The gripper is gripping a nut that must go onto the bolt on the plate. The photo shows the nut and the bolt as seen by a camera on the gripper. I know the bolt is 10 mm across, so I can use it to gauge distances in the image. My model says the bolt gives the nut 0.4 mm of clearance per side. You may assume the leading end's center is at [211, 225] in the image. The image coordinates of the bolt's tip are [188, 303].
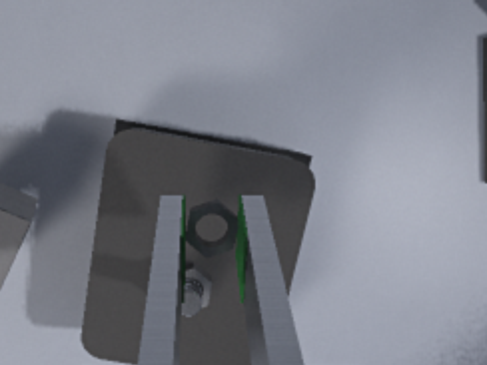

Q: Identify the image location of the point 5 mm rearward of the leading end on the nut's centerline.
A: [211, 228]
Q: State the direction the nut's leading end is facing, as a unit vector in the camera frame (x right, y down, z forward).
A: [0.01, -0.24, 0.97]
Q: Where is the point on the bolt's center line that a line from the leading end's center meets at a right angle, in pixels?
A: [188, 306]
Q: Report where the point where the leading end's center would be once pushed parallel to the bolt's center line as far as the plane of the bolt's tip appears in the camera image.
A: [211, 223]
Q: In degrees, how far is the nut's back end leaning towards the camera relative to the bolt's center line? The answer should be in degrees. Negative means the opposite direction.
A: +1
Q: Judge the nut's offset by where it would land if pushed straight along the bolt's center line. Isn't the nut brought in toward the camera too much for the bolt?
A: Yes
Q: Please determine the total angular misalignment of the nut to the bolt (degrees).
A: 1°
